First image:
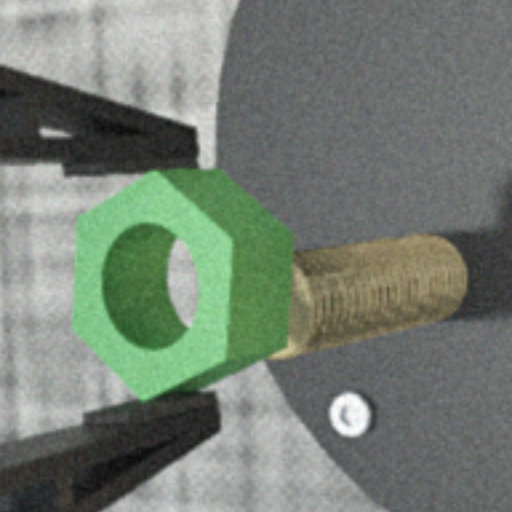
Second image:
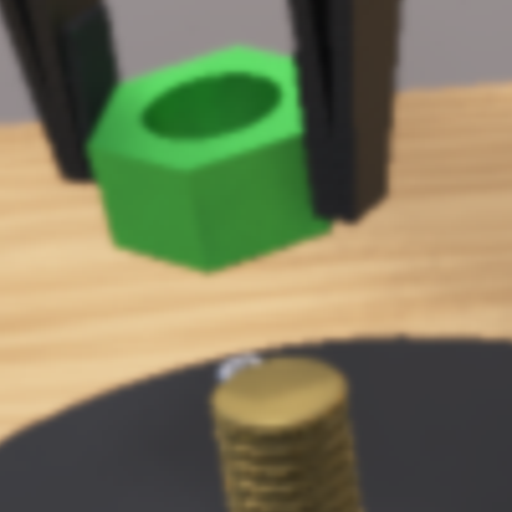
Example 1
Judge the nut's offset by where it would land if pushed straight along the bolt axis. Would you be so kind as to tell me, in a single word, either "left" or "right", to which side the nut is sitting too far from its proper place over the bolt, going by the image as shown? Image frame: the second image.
left

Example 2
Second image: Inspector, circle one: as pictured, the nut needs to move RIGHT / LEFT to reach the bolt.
Right

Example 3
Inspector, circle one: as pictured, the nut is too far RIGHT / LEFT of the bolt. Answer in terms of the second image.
Left

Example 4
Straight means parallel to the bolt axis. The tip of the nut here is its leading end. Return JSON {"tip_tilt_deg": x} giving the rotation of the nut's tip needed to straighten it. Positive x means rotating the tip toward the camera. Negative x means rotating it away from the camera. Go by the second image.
{"tip_tilt_deg": 3}

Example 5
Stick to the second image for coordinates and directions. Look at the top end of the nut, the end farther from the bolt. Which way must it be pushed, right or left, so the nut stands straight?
Right

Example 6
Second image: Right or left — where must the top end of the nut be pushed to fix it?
It must be pushed to the right.

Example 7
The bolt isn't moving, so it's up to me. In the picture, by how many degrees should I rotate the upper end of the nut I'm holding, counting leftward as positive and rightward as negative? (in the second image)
-3°

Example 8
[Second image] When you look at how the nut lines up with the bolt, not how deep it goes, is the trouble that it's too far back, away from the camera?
Yes
